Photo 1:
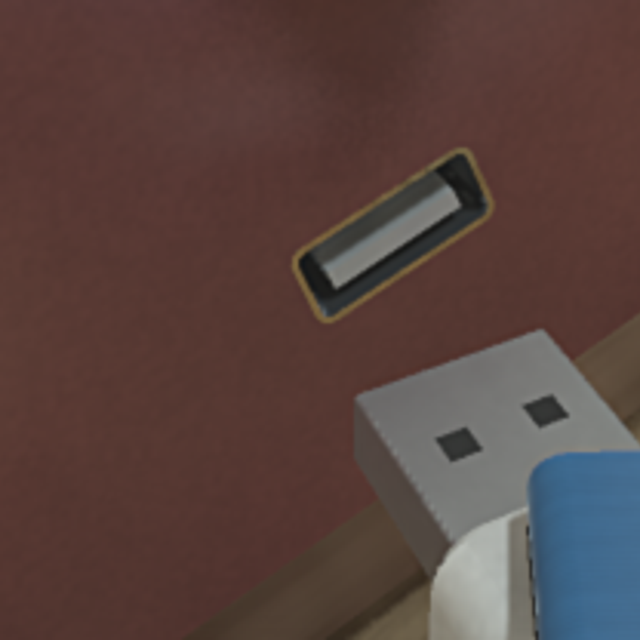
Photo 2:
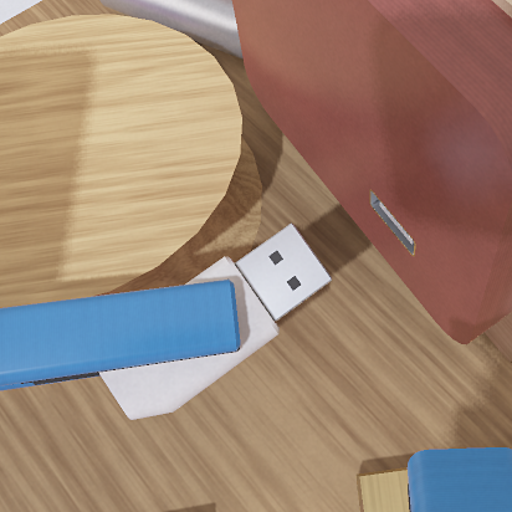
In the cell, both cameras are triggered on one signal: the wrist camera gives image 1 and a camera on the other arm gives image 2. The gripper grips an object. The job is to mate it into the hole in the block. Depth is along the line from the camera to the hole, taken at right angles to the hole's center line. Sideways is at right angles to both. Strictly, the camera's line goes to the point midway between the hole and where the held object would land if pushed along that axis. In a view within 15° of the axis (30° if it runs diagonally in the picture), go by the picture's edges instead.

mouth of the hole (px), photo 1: [395, 234]
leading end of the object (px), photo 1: [449, 390]
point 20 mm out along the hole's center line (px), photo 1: [545, 407]
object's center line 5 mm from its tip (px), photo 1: [494, 451]
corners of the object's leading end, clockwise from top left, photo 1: [352, 393], [543, 325], [538, 387], [351, 458]
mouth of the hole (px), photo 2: [392, 222]
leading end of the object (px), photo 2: [312, 251]
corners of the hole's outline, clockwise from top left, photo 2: [371, 190], [414, 241], [413, 255], [370, 204]
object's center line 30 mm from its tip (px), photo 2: [164, 358]
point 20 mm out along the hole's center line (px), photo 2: [297, 283]
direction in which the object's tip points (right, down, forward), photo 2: [0.80, -0.56, 0.19]
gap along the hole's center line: 14.7 mm
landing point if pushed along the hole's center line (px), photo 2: [380, 208]
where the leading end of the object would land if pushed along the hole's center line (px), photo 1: [349, 263]

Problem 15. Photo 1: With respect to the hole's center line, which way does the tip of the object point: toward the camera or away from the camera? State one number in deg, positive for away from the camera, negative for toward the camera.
-9

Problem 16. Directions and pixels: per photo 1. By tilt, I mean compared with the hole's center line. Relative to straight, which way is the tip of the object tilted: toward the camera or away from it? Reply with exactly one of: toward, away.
toward

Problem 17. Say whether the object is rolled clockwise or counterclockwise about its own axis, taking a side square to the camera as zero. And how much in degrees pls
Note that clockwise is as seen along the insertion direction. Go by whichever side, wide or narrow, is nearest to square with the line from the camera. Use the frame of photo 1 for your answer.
clockwise, 29 degrees

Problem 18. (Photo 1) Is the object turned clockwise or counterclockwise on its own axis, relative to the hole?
clockwise

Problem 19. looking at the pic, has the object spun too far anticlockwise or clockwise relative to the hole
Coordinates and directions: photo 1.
clockwise
